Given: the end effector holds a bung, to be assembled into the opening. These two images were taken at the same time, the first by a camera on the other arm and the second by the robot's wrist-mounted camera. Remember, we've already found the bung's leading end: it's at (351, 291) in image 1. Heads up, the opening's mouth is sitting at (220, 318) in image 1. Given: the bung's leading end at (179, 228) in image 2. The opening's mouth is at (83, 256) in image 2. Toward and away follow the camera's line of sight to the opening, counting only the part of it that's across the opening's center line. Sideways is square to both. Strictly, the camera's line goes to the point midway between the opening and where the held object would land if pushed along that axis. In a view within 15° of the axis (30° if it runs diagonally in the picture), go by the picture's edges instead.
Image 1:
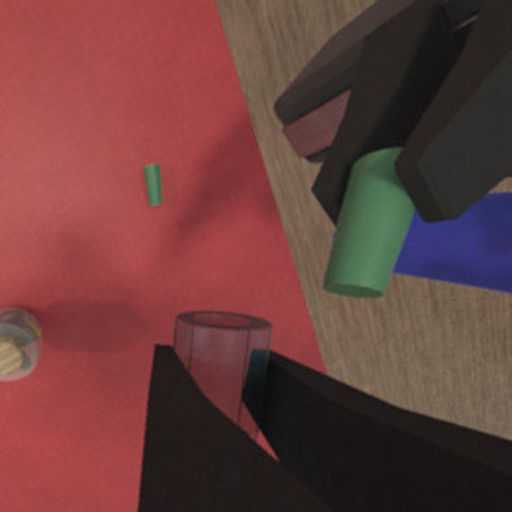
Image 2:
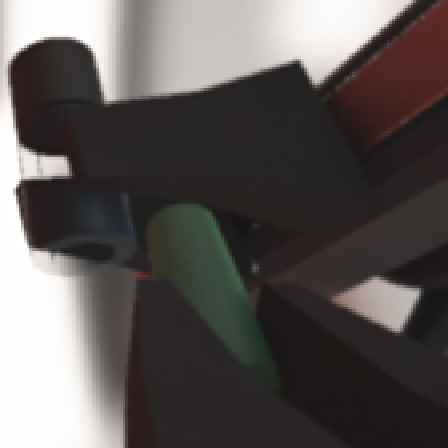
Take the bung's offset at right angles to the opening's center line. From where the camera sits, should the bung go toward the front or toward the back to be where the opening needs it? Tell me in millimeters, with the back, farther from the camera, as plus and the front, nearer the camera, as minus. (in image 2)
+22.1 mm
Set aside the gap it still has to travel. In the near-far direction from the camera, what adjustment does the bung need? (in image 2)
Move it farther from the camera.
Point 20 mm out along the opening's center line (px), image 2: (98, 348)
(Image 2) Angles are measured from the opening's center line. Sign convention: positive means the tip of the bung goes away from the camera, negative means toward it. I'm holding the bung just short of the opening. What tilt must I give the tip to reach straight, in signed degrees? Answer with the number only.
-21
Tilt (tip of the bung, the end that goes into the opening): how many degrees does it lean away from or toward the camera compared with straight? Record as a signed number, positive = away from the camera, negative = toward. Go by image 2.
21°
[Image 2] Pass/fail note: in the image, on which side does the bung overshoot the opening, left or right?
Right
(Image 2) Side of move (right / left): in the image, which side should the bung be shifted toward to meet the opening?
Left
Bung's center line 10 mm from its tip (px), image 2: (192, 271)
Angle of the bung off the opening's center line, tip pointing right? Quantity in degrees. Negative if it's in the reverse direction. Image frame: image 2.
1
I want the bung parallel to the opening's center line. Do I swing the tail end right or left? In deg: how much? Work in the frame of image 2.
1° right
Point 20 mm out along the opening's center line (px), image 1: (228, 238)
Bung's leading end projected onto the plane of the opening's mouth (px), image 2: (169, 189)
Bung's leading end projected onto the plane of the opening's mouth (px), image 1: (345, 322)
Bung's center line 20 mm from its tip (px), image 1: (375, 211)
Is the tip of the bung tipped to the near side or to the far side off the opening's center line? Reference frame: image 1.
Near side
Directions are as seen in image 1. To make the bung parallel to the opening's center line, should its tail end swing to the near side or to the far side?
Near side
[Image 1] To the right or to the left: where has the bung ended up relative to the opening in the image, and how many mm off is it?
To the right, 26.1 mm
